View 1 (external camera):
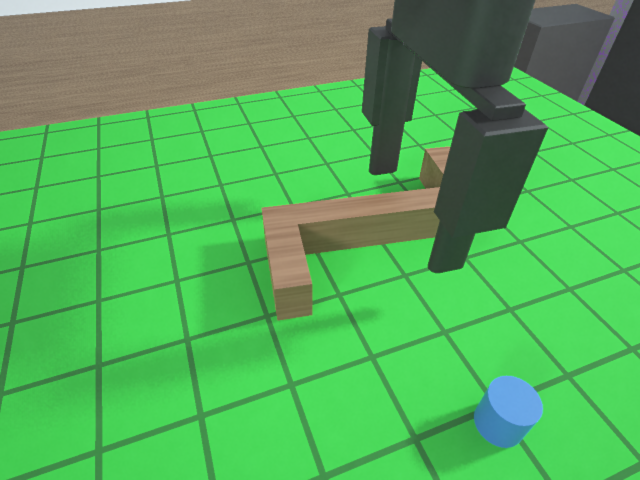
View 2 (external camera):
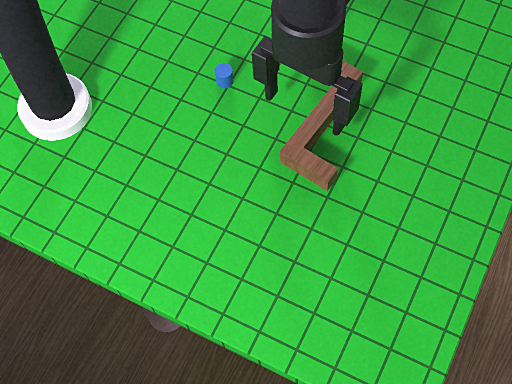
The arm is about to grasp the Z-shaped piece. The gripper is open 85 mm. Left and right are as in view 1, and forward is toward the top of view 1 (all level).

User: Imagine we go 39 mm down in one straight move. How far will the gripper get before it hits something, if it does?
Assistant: About 31 mm
